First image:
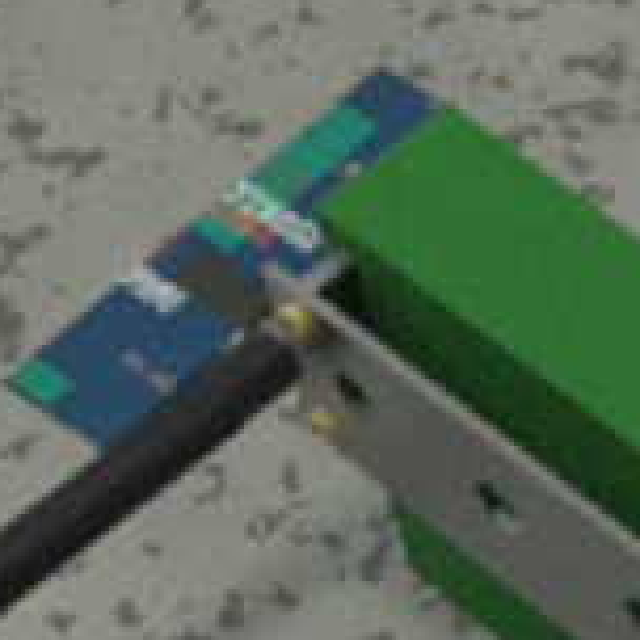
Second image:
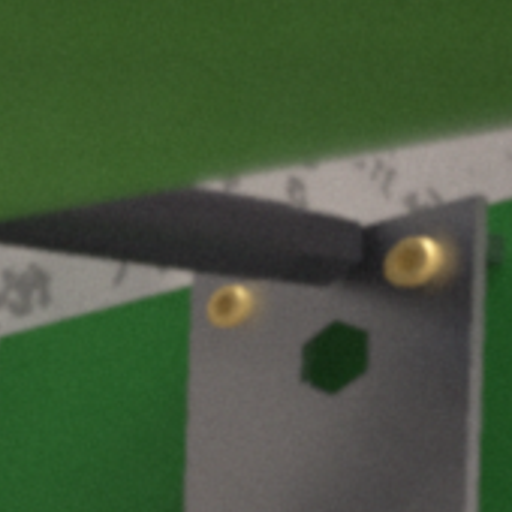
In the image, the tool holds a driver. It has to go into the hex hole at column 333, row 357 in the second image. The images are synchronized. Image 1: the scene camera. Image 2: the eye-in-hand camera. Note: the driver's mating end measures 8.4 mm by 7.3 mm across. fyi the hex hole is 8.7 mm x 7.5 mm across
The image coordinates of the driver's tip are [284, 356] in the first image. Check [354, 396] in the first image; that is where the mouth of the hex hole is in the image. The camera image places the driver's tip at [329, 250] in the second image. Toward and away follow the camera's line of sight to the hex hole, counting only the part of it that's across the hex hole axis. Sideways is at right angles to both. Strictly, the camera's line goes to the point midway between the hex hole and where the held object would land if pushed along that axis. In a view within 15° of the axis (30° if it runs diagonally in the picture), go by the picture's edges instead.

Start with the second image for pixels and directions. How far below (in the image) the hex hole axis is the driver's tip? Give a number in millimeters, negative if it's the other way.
-11.0
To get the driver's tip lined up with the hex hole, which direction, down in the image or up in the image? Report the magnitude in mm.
11.0 mm down
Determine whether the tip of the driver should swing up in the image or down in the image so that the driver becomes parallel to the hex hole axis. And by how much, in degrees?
0 degrees
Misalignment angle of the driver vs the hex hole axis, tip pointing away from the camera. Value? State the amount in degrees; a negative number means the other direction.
2
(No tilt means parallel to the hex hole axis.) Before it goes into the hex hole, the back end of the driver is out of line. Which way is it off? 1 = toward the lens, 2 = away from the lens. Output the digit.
1
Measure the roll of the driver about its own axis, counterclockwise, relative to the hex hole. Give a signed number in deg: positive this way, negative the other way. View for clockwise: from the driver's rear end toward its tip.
0
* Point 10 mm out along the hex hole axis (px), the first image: [293, 445]
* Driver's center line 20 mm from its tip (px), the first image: [160, 450]
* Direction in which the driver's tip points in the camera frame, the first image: [0.65, -0.53, 0.55]
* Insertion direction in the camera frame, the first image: [0.66, -0.55, 0.51]
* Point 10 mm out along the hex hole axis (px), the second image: [267, 349]
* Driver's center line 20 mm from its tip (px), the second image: [198, 230]
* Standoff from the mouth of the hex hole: 1.6 mm
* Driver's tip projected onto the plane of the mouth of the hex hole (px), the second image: [340, 252]
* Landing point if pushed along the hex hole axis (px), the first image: [293, 348]
